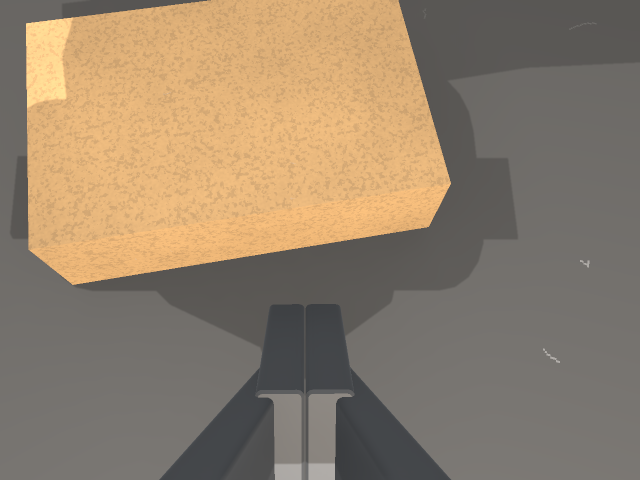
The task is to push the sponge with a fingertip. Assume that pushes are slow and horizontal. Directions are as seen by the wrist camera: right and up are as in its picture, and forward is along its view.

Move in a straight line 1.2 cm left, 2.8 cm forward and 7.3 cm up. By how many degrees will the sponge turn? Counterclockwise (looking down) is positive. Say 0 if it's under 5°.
21

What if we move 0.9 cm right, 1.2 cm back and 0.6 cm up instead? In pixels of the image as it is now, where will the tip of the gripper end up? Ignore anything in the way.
[346, 332]

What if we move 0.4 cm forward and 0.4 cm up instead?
[305, 329]
